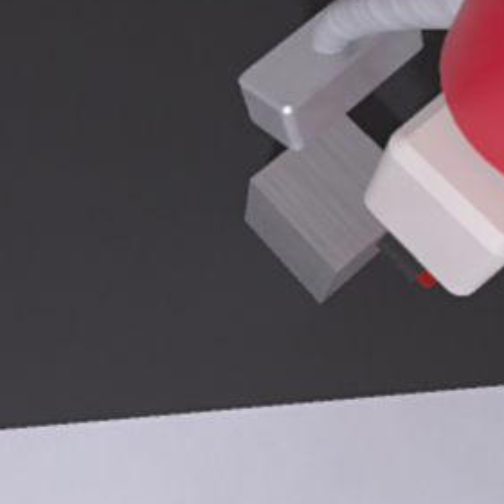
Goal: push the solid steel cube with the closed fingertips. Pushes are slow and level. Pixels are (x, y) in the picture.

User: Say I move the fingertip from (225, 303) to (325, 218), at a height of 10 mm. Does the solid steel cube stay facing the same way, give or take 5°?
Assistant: Yes
